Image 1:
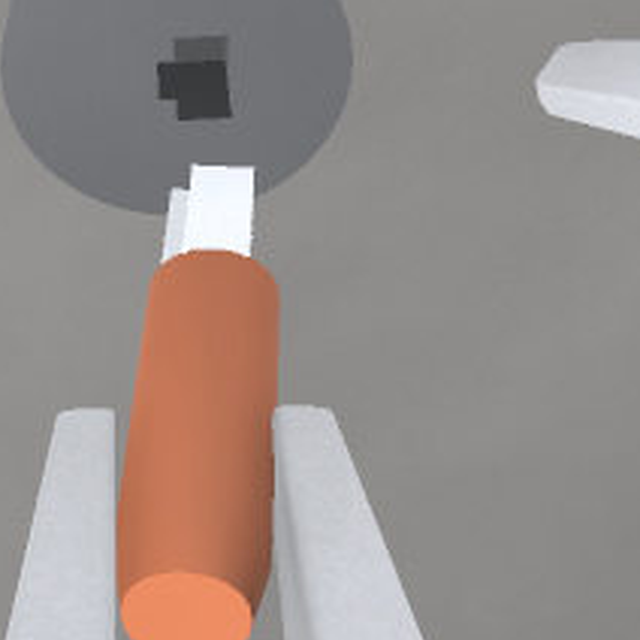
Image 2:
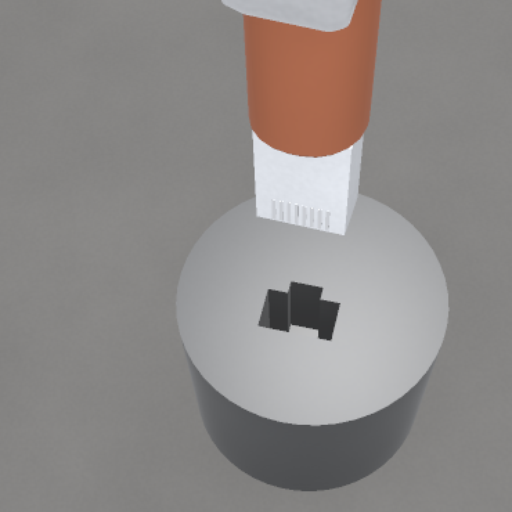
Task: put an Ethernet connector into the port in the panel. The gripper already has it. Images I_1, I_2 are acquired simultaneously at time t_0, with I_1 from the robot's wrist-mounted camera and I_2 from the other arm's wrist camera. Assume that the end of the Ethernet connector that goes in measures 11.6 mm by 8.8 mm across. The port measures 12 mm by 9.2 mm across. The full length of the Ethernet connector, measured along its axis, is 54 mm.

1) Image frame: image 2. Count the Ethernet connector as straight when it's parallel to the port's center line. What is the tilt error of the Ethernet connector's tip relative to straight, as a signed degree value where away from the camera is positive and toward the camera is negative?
-6.8°
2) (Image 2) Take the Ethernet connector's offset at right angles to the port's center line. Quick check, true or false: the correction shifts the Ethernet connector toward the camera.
False
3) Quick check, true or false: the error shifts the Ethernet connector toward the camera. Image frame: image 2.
True
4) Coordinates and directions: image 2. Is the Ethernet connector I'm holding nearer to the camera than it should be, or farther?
It's nearer than it should be.
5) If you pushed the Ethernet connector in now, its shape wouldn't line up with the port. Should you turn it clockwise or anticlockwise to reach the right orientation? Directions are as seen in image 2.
Turn it anticlockwise.
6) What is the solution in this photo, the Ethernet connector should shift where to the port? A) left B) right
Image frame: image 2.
A
